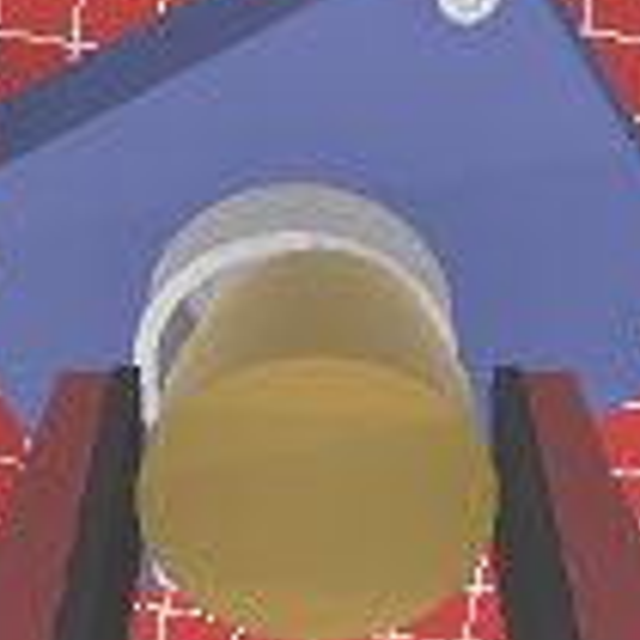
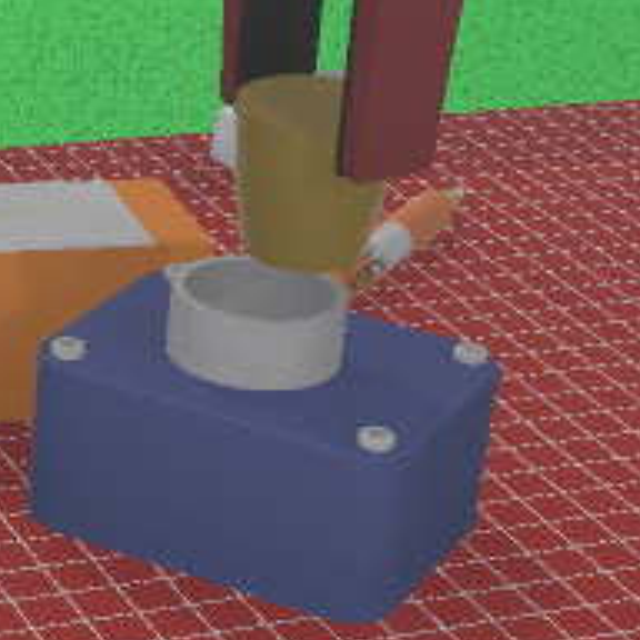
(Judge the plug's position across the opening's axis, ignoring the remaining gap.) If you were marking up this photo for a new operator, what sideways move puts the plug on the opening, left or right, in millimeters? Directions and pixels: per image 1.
Left, 1.7 mm
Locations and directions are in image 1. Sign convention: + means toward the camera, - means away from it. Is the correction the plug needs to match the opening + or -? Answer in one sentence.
The correction is -.
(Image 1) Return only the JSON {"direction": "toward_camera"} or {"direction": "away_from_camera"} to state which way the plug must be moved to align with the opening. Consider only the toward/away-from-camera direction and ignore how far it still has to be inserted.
{"direction": "away_from_camera"}
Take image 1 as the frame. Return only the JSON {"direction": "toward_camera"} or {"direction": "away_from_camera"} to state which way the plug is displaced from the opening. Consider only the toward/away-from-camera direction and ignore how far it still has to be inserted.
{"direction": "toward_camera"}
